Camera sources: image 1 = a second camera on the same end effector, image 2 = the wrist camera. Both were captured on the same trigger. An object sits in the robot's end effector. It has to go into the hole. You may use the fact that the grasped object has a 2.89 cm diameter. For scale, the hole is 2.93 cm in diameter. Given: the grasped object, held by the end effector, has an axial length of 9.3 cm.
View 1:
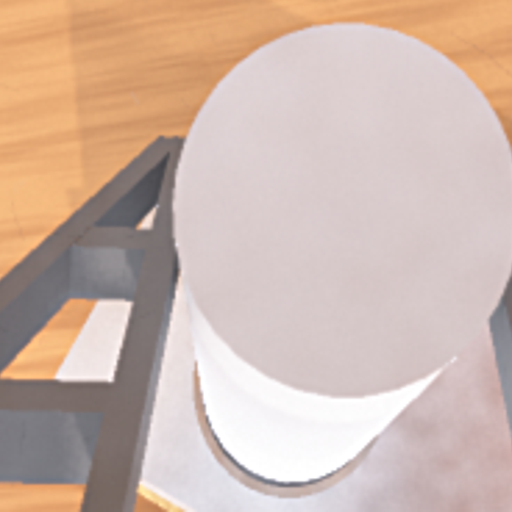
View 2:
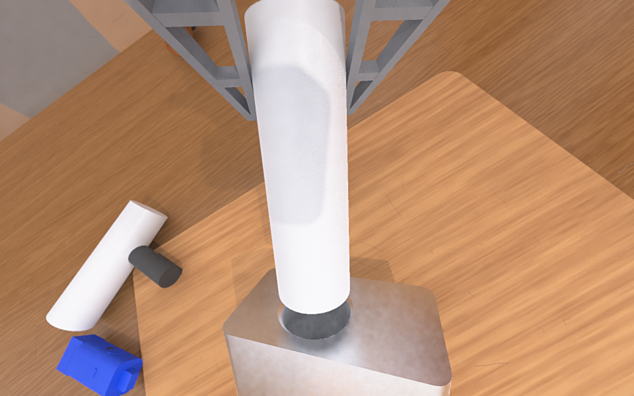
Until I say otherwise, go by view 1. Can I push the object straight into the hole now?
Yes. It's lined up and straight, so slide it straight in.
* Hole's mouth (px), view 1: [294, 371]
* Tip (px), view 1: [297, 362]
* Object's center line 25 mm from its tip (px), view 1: [306, 333]
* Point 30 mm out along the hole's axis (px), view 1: [304, 339]
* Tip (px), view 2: [314, 287]
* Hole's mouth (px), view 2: [315, 307]
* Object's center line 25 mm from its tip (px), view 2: [310, 232]
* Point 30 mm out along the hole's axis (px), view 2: [311, 244]
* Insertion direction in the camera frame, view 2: [0.06, 0.95, 0.30]
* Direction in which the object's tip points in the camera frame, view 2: [0.06, 0.95, 0.30]
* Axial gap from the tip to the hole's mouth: 10.1 mm
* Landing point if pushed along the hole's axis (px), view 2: [315, 307]
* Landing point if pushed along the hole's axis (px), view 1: [294, 371]
